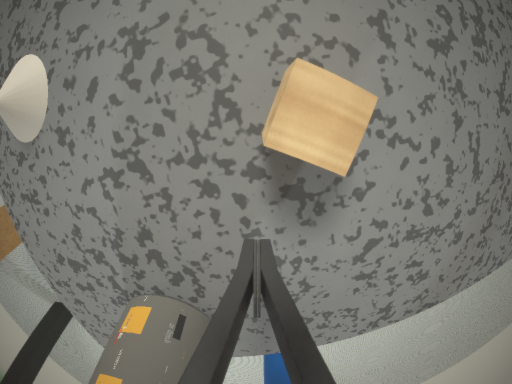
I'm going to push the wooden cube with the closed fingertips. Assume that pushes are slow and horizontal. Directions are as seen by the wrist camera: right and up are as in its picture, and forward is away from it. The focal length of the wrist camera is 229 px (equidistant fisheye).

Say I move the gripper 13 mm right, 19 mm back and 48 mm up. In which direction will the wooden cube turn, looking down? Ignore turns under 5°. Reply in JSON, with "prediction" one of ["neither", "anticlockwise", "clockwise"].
{"prediction": "clockwise"}

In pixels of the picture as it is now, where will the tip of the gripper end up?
(292, 135)
